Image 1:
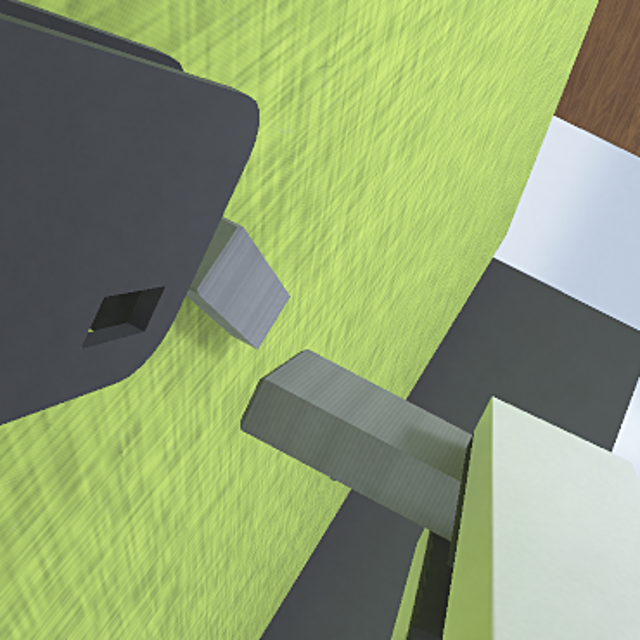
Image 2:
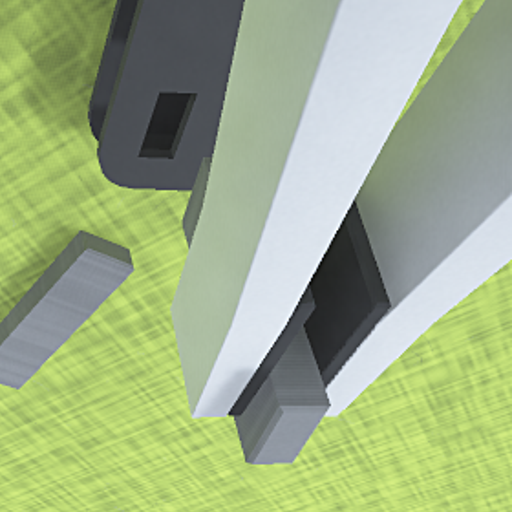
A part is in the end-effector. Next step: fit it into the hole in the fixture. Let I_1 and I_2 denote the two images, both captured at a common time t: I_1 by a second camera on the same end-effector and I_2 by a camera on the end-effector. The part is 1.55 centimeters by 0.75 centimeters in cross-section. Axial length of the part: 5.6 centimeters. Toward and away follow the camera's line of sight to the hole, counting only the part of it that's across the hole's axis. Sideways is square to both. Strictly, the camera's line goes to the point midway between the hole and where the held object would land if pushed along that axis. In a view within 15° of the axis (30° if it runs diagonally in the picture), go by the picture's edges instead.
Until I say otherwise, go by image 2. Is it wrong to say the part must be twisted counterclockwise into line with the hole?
Yes

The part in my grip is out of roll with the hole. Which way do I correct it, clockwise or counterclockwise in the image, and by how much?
Clockwise, by 4°.

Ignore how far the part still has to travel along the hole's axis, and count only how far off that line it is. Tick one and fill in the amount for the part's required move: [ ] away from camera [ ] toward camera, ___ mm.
Away from camera, 2.0 mm

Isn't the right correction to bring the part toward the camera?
No

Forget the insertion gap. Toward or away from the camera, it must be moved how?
Away from the camera

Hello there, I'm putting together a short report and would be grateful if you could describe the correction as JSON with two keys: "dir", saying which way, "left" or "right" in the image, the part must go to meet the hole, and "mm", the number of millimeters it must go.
{"dir": "left", "mm": 4.0}

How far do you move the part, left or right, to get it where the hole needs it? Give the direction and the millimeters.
4.0 mm left

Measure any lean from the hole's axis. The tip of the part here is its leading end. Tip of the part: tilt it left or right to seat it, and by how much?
Left by 2°

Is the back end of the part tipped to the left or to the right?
left
